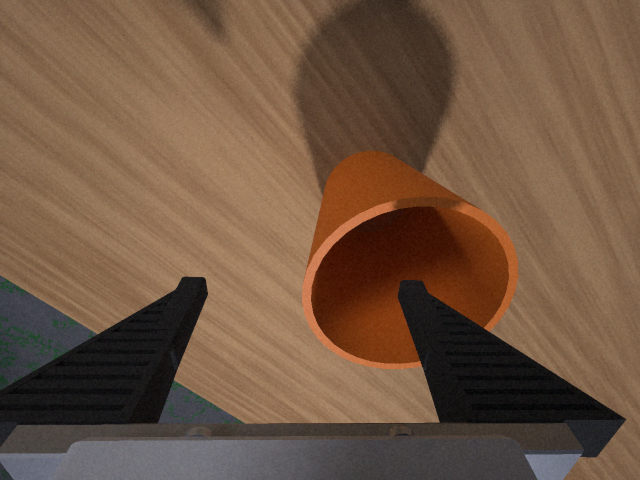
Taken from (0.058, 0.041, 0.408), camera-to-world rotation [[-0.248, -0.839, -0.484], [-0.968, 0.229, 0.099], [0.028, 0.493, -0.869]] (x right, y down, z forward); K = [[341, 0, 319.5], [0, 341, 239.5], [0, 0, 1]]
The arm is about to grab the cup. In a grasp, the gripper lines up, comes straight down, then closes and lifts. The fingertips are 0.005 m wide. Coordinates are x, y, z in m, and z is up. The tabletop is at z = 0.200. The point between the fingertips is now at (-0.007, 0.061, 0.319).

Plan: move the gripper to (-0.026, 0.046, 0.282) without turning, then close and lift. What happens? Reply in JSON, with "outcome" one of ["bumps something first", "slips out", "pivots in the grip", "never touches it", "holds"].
{"outcome": "holds"}

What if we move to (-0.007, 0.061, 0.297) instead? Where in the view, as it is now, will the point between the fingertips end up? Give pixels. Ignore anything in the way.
(304, 251)

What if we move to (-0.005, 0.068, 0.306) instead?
(283, 266)

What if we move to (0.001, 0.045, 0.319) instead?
(344, 256)

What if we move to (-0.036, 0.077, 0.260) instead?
(290, 267)

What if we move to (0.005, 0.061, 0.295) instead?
(296, 221)

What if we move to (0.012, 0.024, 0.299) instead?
(393, 183)

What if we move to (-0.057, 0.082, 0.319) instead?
(286, 395)

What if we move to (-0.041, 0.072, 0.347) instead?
(297, 435)
